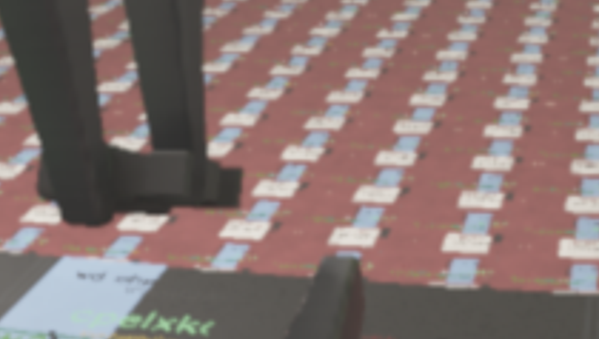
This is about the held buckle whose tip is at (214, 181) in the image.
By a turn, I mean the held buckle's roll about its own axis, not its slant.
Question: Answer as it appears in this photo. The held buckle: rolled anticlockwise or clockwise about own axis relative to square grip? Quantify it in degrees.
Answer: 24° clockwise
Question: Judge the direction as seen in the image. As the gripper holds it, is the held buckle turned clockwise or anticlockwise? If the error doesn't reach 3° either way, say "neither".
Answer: Clockwise
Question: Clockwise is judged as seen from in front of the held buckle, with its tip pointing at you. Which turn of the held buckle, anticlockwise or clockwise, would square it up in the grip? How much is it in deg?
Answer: 24° anticlockwise
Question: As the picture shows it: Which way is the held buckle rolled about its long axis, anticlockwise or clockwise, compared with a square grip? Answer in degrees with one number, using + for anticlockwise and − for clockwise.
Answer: -24
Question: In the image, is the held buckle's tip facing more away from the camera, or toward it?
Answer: Toward
